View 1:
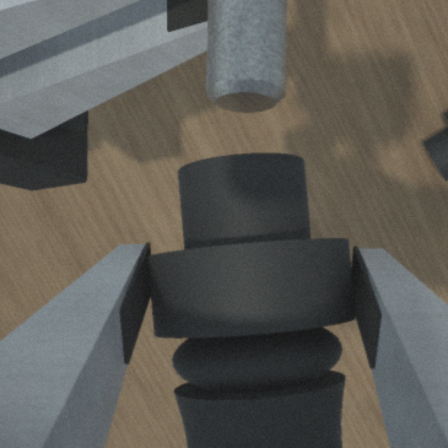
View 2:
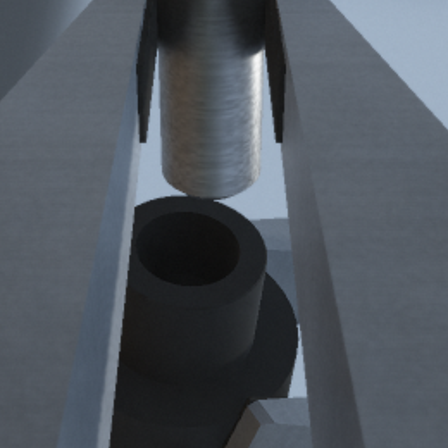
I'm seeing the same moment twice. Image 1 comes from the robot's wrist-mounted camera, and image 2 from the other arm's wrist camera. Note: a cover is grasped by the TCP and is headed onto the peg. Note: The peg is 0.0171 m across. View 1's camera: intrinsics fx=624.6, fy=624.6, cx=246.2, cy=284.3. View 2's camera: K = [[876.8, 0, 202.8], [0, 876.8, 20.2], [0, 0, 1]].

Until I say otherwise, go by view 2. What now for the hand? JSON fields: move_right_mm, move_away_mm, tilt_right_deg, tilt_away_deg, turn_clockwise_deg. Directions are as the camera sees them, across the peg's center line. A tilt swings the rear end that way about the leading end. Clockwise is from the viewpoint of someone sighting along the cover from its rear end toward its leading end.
{"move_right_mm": 4.2, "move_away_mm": 3.2, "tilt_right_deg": 6, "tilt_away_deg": -4, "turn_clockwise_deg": 0}
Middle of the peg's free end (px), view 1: (245, 103)
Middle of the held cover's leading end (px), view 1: (241, 166)
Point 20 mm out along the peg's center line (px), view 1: (243, 195)
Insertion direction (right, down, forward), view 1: [0.02, -1.00, 0.05]
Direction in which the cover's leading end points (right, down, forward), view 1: [-0.09, -1.00, -0.01]
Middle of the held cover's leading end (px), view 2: (188, 247)
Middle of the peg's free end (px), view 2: (211, 177)
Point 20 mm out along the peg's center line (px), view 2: (211, 267)
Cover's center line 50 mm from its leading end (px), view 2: (167, 431)
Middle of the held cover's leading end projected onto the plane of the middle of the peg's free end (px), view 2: (187, 188)
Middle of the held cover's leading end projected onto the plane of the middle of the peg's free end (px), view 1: (242, 110)
